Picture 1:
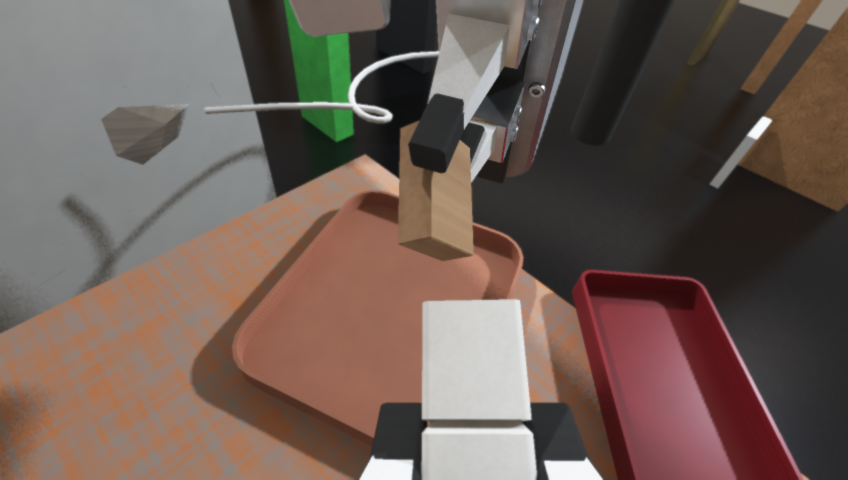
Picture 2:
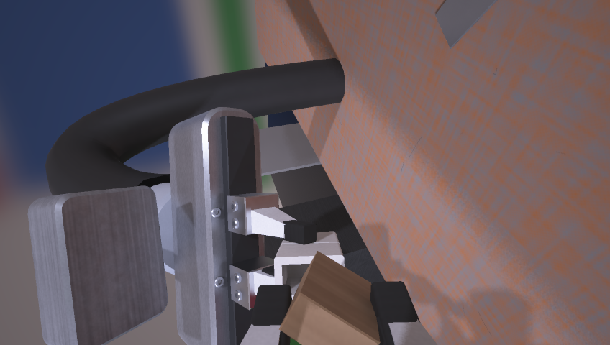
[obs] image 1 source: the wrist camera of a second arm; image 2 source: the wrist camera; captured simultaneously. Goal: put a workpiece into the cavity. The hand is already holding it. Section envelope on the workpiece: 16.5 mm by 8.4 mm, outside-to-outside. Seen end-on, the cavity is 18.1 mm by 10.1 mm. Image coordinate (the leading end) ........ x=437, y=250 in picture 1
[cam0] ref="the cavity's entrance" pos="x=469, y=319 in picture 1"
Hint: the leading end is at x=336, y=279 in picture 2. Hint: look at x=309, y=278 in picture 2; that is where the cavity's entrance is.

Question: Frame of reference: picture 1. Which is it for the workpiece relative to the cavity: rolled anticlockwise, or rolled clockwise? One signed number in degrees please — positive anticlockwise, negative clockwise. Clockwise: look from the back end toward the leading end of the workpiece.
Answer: -32
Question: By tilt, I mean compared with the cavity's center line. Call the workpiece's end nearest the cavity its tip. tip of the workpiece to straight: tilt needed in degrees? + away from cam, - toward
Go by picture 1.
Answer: -7°
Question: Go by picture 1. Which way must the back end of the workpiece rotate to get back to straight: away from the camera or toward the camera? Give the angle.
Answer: Away from the camera, 7°
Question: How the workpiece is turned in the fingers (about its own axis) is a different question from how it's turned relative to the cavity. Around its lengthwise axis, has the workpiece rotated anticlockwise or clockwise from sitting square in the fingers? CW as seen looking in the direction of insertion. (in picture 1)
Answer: clockwise
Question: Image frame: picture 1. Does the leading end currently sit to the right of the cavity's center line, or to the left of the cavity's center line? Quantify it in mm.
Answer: left, 6 mm
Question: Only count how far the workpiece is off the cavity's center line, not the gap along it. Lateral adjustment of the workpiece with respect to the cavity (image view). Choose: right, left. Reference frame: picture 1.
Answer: Right
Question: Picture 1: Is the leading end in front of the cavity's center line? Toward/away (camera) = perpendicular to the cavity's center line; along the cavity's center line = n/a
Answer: no
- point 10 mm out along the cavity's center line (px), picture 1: x=467, y=266
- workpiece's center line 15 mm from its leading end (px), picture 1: x=436, y=186
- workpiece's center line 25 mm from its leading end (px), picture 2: x=329, y=328
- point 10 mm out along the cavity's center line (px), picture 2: x=309, y=291
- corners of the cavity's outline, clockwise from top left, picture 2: x=281, y=264, x=336, y=262, x=337, y=293, x=282, y=294
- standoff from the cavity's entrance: 17 mm
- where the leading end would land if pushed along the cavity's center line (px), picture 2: x=332, y=260
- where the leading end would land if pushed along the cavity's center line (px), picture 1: x=438, y=329
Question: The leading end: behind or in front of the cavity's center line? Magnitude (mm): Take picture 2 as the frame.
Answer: in front, 6 mm
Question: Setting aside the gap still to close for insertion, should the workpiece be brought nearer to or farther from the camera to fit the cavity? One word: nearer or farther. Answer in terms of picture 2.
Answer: farther
